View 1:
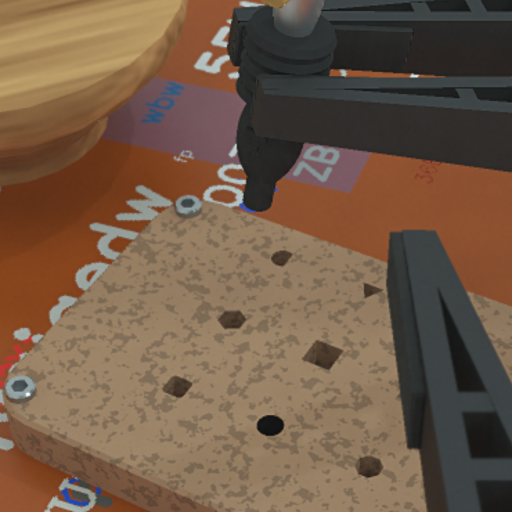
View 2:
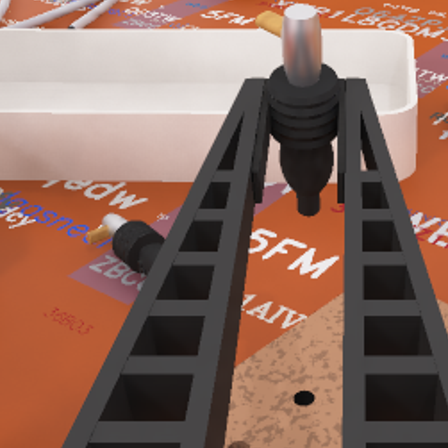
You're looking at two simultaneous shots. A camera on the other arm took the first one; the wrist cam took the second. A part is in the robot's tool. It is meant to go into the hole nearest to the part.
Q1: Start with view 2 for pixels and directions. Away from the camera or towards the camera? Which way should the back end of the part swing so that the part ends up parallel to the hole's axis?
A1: Away
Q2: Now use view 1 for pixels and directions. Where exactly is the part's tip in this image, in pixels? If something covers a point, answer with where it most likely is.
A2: (256, 202)
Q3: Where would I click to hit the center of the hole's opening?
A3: (270, 425)
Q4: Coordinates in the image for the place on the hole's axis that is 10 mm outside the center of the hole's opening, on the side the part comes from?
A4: (268, 387)
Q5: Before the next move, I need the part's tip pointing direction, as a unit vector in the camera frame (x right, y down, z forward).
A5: [-0.16, 0.74, 0.65]
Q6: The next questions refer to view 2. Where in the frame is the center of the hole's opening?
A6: (304, 398)
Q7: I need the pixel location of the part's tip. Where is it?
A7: (308, 208)
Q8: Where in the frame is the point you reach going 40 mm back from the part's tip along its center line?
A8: (301, 36)
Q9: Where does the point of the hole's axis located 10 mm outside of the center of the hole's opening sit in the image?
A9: (302, 363)
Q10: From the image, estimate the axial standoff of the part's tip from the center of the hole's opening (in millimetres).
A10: 49.5 mm
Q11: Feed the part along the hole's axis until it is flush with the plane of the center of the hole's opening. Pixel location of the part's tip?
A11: (316, 398)
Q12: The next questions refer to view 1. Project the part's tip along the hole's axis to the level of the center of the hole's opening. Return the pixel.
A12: (266, 414)
